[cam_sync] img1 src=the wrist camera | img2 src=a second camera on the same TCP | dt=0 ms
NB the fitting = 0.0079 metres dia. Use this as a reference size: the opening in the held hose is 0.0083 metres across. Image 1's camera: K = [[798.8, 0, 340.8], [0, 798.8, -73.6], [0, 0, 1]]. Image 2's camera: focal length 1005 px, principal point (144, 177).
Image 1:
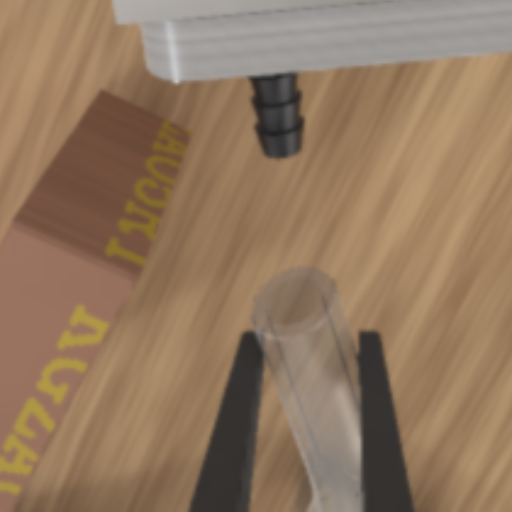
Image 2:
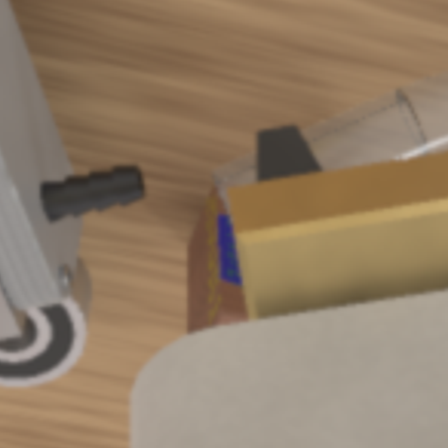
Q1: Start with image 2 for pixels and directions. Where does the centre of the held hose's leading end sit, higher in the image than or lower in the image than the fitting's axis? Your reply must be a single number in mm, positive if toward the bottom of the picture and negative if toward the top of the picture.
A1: 7.2
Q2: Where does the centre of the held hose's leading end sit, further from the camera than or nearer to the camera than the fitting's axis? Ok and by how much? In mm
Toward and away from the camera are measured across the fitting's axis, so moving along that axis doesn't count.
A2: 12.7 mm nearer
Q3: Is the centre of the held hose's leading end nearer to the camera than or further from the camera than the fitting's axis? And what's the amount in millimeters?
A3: 12.7 mm nearer
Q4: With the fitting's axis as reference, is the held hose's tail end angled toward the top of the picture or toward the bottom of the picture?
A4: up
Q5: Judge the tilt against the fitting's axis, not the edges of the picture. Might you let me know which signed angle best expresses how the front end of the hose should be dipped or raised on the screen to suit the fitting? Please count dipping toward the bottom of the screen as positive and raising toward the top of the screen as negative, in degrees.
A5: -11.5°
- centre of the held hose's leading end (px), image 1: (293, 300)
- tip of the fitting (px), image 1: (282, 148)
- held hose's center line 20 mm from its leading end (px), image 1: (327, 399)
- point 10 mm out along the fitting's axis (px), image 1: (289, 207)
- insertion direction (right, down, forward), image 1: [-0.09, -0.97, -0.22]
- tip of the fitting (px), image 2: (141, 181)
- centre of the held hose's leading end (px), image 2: (226, 205)
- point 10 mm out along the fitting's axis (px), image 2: (195, 169)
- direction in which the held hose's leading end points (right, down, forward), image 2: [-0.91, 0.40, 0.13]
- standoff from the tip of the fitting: 15.5 mm
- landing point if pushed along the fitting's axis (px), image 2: (136, 224)
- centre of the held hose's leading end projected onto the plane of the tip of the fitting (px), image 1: (281, 201)
